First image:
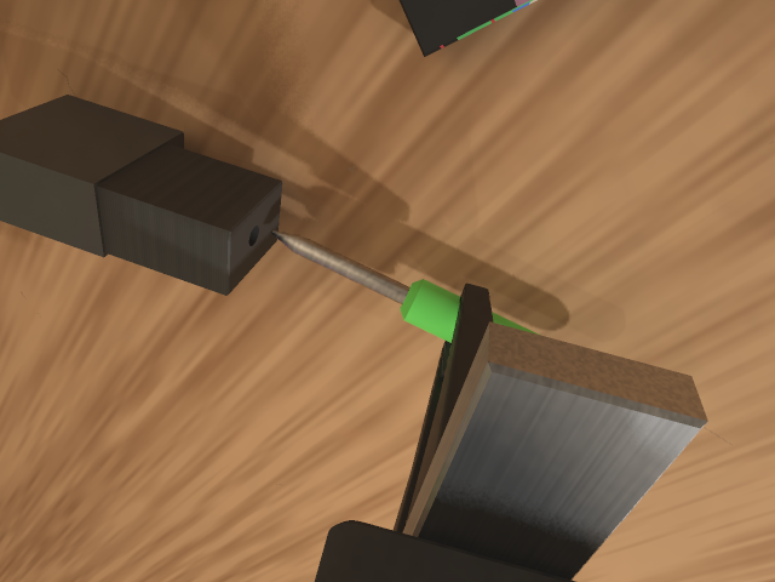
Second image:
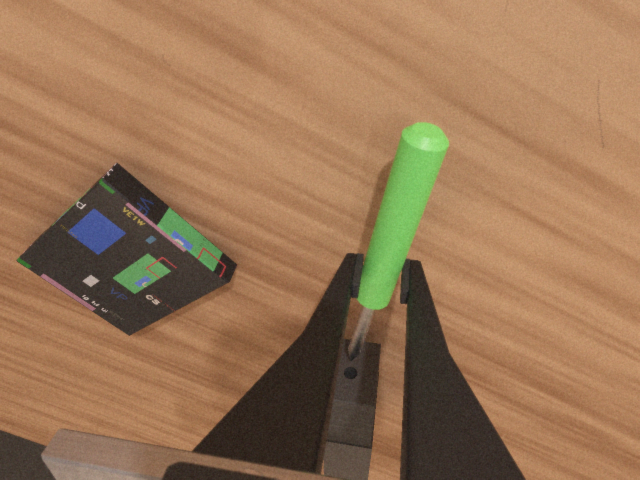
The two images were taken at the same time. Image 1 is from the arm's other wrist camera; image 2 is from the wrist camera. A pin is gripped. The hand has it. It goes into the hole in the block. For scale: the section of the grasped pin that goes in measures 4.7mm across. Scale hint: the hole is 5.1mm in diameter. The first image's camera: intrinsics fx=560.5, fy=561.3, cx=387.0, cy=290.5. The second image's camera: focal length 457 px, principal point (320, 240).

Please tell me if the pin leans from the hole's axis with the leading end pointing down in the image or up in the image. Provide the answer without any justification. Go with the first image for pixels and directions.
Up

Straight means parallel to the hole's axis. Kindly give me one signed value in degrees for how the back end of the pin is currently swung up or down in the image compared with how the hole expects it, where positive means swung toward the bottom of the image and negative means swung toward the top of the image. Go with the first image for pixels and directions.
+7°

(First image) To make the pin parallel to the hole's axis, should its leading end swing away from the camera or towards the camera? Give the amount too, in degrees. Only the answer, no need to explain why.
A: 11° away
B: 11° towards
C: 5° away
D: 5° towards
C

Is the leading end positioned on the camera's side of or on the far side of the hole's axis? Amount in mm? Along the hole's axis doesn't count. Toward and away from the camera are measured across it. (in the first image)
Far side, 2.5 mm

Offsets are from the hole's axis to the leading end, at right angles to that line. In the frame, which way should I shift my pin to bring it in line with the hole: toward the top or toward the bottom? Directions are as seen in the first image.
bottom
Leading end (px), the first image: (271, 231)
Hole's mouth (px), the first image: (254, 235)
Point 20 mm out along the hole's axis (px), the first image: (332, 262)
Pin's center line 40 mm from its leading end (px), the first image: (420, 302)
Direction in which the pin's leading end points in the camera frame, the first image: [-0.90, -0.43, 0.01]
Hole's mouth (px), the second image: (350, 372)
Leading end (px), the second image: (350, 360)
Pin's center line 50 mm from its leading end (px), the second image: (381, 270)
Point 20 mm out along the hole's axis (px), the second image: (352, 341)
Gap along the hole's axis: 2.8 mm
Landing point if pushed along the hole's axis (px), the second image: (350, 364)
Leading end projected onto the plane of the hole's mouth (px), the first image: (260, 227)

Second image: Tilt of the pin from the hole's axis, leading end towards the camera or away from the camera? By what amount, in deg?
0°
